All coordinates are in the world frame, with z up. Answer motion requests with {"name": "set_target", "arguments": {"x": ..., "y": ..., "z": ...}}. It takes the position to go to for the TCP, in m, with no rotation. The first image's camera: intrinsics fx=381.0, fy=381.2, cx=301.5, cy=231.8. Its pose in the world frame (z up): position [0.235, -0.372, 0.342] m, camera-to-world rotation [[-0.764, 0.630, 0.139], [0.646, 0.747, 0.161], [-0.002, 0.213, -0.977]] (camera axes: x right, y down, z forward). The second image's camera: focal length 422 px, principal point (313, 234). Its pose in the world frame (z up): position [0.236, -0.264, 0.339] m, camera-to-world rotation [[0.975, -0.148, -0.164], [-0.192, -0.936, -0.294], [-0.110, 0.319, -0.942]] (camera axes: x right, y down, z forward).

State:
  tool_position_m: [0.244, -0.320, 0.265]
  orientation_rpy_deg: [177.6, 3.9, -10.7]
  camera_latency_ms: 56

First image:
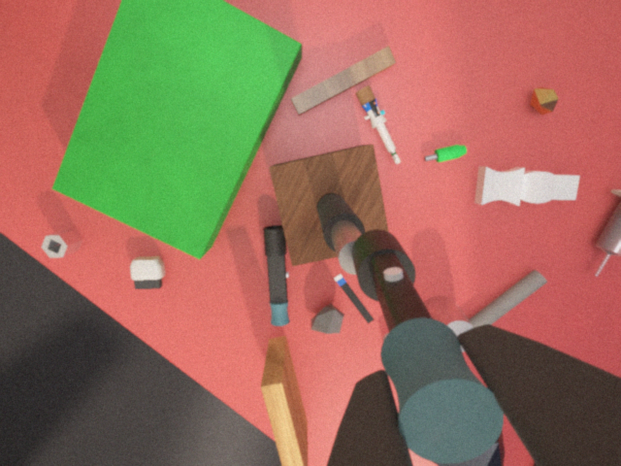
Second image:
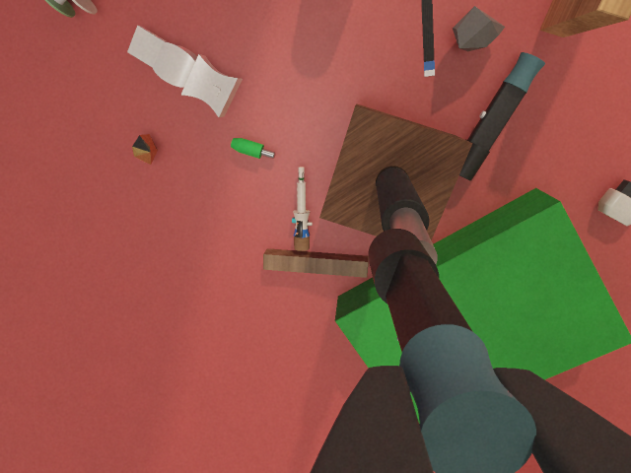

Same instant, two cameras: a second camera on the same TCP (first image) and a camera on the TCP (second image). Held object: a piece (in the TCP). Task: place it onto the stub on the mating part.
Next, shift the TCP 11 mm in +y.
{"name": "set_target", "arguments": {"x": 0.244, "y": -0.309, "z": 0.265}}
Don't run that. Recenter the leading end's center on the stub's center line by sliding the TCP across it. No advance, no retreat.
{"name": "set_target", "arguments": {"x": 0.252, "y": -0.323, "z": 0.265}}
